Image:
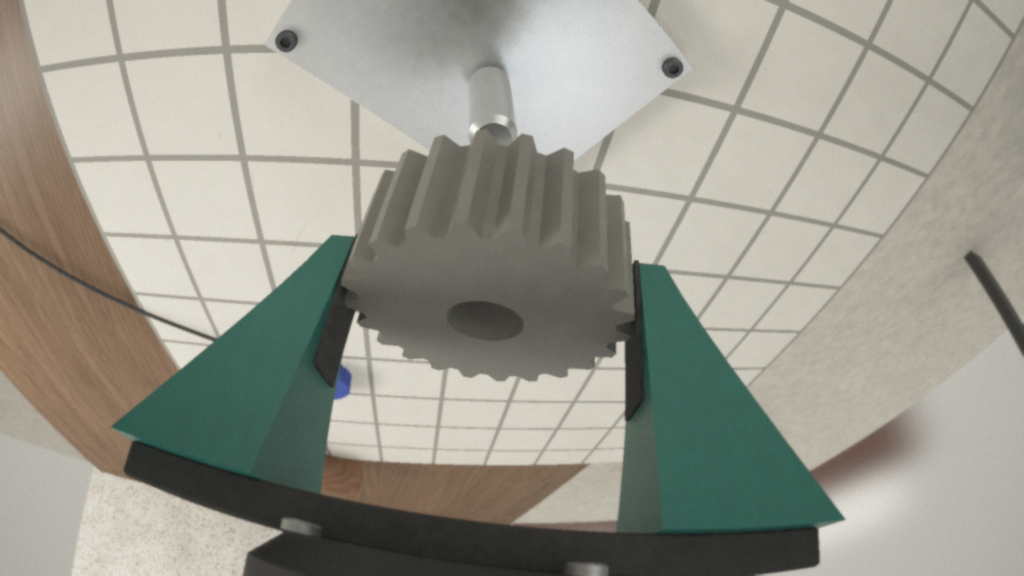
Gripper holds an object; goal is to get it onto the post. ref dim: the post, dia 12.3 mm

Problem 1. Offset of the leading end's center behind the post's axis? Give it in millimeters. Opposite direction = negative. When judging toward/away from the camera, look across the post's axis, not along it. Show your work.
Leading end at (498, 233), post at (493, 138)
Gap along the axis ≈ 35.2 mm
Pushed straight on, it lands at (491, 136)
Its miss has a component of 2.1 px toward the viewer
Scale that way ≈ 3.35 px/mm
Offset = 2.1 / 3.35 = 0.6 mm
=> -0.6
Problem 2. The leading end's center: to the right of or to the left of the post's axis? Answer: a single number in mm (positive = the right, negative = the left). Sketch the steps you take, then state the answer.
Leading end at (498, 233), post at (493, 138)
Gap along the axis ≈ 35.2 mm
Pushed straight on, it lands at (491, 136)
Its miss has a component of 1.6 px to the left
Scale that way ≈ 4.04 px/mm
Offset = 1.6 / 4.04 = 0.4 mm
=> -0.4
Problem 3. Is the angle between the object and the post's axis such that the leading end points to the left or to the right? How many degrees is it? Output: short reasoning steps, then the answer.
Leading end at (498, 233)
10 mm back along its center line: (492, 275)
If it were straight, that would be at (501, 271)
The difference has a component of 9.6 px to the left
At about 5.51 px/mm, that's 9.6 / 5.51 = 1.7 mm
Its rear end leans asin(1.7 / 10) = 10° that way, so its leading end points to the right
=> 10 degrees right
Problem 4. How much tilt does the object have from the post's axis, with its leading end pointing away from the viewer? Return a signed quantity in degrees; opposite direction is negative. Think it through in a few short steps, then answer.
Leading end at (498, 233)
10 mm back along its center line: (492, 275)
If it were straight, that would be at (501, 271)
The difference has a component of 3.6 px away from the viewer
At about 3.67 px/mm, that's 3.6 / 3.67 = 1.0 mm
Its rear end leans asin(1.0 / 10) = 6° that way, so its leading end points toward the viewer
=> -6
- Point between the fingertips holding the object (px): (494, 261)
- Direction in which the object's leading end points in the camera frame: [0.10, -0.82, 0.56]
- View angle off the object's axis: 50 degrees
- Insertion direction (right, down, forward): [-0.07, -0.76, 0.64]
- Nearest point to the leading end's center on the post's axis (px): (500, 235)
